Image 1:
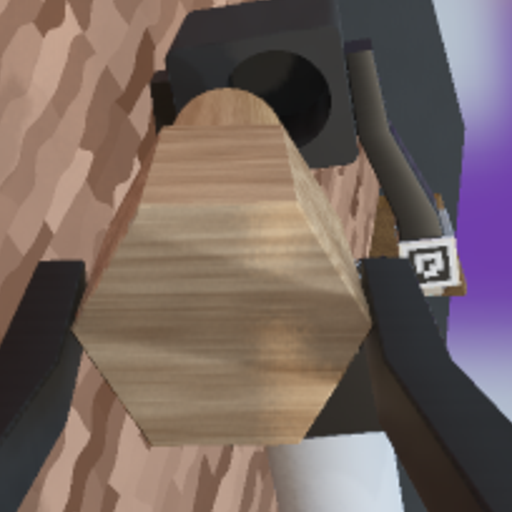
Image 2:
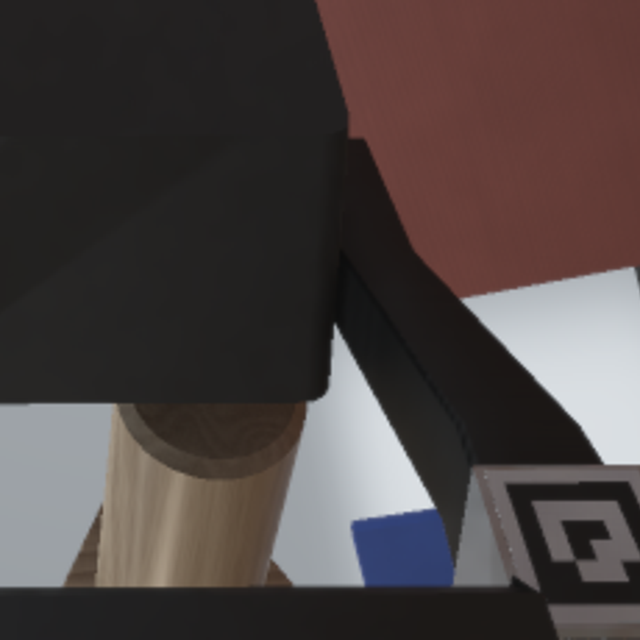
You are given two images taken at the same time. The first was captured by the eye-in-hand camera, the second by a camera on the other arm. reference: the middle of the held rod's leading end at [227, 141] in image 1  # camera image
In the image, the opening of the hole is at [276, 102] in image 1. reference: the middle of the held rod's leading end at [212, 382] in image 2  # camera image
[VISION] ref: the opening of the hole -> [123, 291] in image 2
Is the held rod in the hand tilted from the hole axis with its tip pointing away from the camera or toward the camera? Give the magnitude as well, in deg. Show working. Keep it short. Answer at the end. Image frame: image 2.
Tip at [212, 382]
50 mm back along its center line: [182, 560]
If it were straight, that would be at [209, 590]
The difference has a component of 28.5 px away from the camera
At about 5.24 px/mm, that's 28.5 / 5.24 = 5.4 mm
Its rear end leans asin(5.4 / 50) = 6° that way, so its tip points toward the camera
Answer: toward, 6°
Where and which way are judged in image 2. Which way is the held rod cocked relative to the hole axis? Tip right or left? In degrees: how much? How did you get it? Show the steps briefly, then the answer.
Tip at [212, 382]
50 mm back along its center line: [182, 560]
If it were straight, that would be at [209, 590]
The difference has a component of 26.8 px left
At about 5.53 px/mm, that's 26.8 / 5.53 = 4.8 mm
Its rear end leans asin(4.8 / 50) = 6° that way, so its tip points right
Answer: right, 6°
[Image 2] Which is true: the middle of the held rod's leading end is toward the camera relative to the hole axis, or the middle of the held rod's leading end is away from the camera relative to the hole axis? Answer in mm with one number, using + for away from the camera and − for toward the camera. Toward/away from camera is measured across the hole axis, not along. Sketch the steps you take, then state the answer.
Image 2: tip at [212, 382], hole at [123, 291]
Image 1: tip at [227, 141], hole at [276, 102]
Let g be the gap along the axis, d the offset away from image 2's camera, and s the offset to the right in image 2
s ≈ 13.8 mm
In image 2 it looks 14.3 mm out along the axis: 0.75 g - 0.67 d + 0.04 s = 14.3
In image 1 it looks 12.1 mm out along the axis: 0.34 g - 0.91 d + 0.24 s = 12.1
Solving: g = 14.6 mm, d = -4.2 mm
Answer: -4.2
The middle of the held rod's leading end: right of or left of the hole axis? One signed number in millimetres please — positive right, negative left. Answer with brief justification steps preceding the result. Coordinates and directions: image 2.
Tip at [212, 382], hole at [123, 291]
Gap along the axis ≈ 14.9 mm
Pushed straight in, it lands at [213, 309]
Its miss has a component of 89.8 px right
Scale that way ≈ 6.48 px/mm
Offset = 89.8 / 6.48 = 13.9 mm
Answer: 13.9
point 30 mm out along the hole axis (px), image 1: [272, 142]
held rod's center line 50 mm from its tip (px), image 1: [225, 200]
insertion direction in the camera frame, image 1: [0.10, -0.35, 0.93]
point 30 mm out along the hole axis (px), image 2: [128, 430]
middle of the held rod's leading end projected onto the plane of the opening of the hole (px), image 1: [231, 122]
